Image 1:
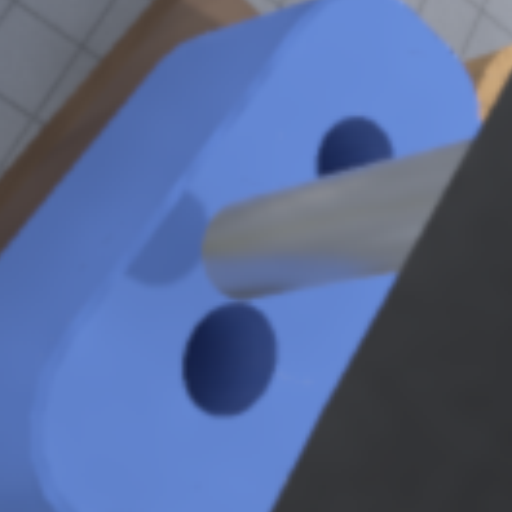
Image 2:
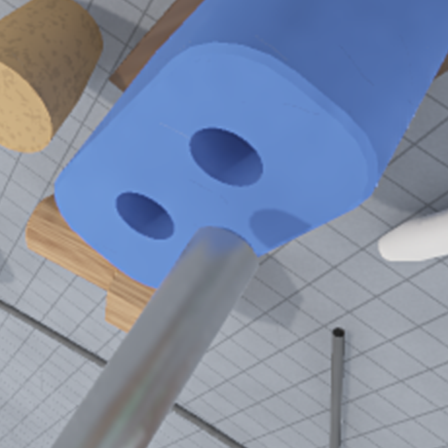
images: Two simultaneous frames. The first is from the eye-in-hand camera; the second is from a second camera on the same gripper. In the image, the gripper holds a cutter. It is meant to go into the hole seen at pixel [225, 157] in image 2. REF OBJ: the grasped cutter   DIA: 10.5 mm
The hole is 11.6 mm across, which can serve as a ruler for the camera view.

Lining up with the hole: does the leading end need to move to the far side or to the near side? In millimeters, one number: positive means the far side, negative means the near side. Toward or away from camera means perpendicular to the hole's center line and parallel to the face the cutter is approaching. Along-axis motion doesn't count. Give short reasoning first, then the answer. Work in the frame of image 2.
Image 2: leading end at [229, 245], hole at [225, 157]
Image 1: leading end at [240, 249], hole at [231, 358]
Let g be the gap along the axis, d the offset away from image 2's camera, and s the offset to the right in image 2
s ≈ 7.4 mm
In image 2 it looks 10.8 mm out along the axis: 0.78 g + 0.62 d - 0.02 s = 10.8
In image 1 it looks -10.8 mm across the axis (down is positive): -0.94 d - 0.33 s = -10.8
Solving: g = 7.0 mm, d = 8.9 mm
Final answer: -8.9

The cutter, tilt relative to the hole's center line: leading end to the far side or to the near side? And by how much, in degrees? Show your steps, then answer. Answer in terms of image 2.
Leading end at [229, 245]
30 mm back along its center line: [126, 404]
If it were straight, that would be at [131, 402]
The difference has a component of 4.9 px to the far side
At about 2.73 px/mm, that's 4.9 / 2.73 = 1.8 mm
Its rear end leans asin(1.8 / 30) = 3° that way, so its leading end points to the near side
Final answer: near side, 3°

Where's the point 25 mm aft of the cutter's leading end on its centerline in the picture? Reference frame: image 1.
[381, 218]

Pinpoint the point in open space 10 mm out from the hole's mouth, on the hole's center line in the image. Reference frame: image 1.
[279, 357]

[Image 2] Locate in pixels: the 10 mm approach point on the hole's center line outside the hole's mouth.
[194, 204]

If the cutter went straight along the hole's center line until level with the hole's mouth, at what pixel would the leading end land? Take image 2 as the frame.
[249, 213]

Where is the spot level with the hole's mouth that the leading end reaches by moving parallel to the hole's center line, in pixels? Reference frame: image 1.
[208, 254]

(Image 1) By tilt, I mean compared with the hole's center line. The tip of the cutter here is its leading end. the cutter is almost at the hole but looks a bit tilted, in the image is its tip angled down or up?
its tip is angled down.

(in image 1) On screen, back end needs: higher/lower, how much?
Lower, 3°

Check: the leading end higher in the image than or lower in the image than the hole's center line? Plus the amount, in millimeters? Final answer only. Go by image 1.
higher, 11.0 mm

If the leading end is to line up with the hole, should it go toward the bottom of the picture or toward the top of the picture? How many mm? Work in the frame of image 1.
down, 11.0 mm
